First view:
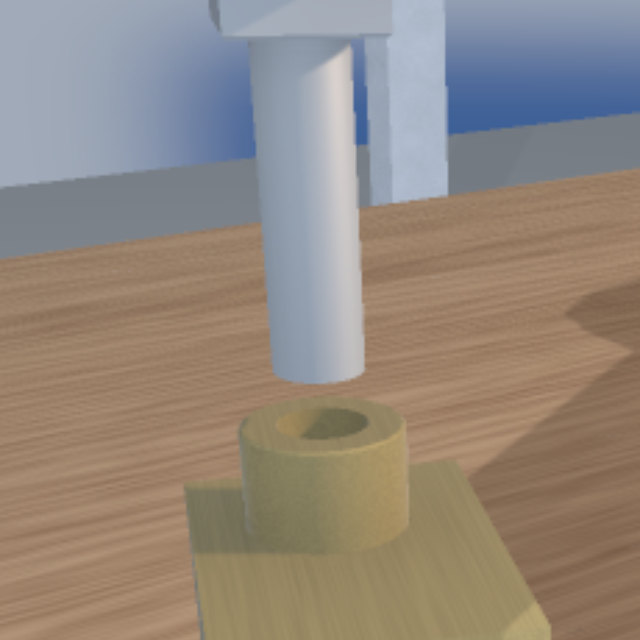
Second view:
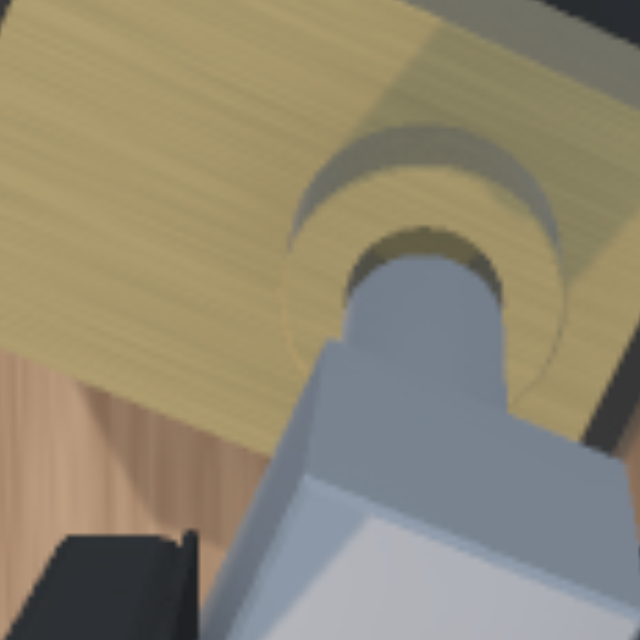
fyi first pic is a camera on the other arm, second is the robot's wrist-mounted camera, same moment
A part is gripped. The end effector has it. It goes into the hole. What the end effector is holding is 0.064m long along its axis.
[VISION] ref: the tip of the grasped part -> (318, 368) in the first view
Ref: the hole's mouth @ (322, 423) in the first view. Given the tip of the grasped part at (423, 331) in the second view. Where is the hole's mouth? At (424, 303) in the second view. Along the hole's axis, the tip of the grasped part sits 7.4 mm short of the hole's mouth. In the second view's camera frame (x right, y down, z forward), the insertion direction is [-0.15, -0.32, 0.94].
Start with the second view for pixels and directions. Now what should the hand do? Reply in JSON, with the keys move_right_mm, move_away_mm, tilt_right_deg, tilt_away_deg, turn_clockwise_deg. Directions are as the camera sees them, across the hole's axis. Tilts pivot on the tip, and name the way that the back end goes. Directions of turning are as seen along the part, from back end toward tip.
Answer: {"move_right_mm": 0.0, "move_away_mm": 0.0, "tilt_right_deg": 0, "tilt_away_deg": 0, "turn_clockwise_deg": 0}
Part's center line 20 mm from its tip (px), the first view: (309, 211)
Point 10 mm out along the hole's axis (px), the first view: (317, 348)
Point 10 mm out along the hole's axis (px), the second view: (423, 342)
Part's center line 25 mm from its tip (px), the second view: (417, 445)
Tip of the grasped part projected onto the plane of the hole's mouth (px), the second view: (424, 303)
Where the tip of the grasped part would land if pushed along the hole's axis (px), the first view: (322, 423)
